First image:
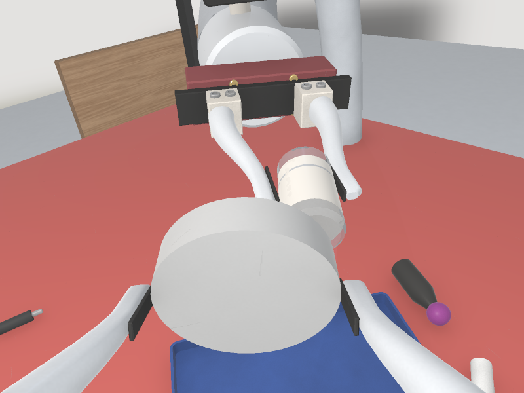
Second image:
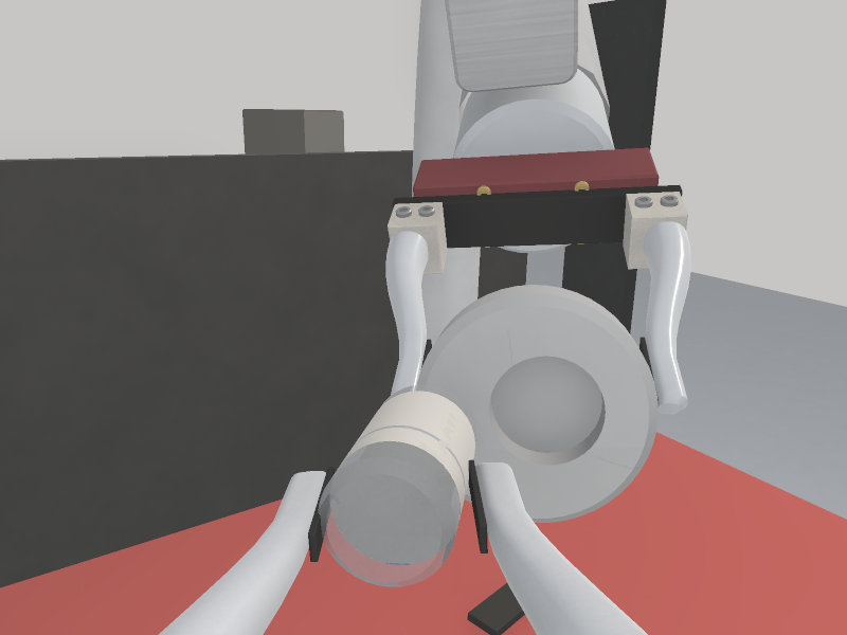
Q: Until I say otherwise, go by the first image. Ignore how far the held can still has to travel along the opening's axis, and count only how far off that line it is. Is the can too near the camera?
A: No

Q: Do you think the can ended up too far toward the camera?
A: No

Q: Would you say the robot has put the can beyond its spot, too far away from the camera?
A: Yes

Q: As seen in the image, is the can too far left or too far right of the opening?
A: Too far right

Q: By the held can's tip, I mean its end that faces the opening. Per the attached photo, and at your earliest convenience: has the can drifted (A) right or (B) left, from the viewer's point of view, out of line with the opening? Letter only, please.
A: A
